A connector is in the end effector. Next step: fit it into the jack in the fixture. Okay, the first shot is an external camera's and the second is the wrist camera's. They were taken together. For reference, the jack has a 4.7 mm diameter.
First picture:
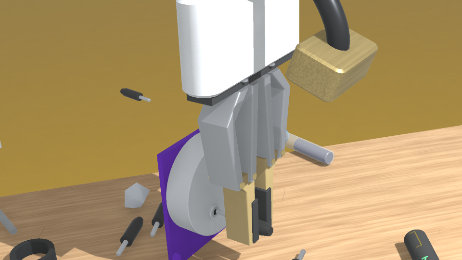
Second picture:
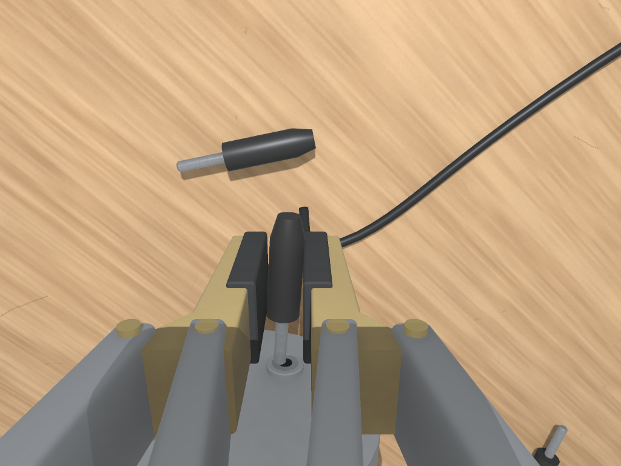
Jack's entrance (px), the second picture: (285, 362)
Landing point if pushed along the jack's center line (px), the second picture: (279, 362)
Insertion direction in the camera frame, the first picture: [-0.81, -0.22, 0.54]
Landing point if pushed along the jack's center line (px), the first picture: (216, 210)
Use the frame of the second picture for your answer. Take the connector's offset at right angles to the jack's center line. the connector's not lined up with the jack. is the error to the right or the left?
to the left
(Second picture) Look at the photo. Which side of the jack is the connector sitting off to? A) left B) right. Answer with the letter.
A
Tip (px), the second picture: (279, 362)
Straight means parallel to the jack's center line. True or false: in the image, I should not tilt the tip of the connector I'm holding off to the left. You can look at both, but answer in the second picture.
True
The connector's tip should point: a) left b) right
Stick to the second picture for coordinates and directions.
b
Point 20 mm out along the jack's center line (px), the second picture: (286, 308)
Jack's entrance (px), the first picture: (215, 212)
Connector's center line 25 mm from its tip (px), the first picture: (242, 220)
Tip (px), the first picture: (216, 210)
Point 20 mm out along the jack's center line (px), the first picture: (236, 219)
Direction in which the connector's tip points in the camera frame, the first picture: [-0.79, -0.24, 0.57]
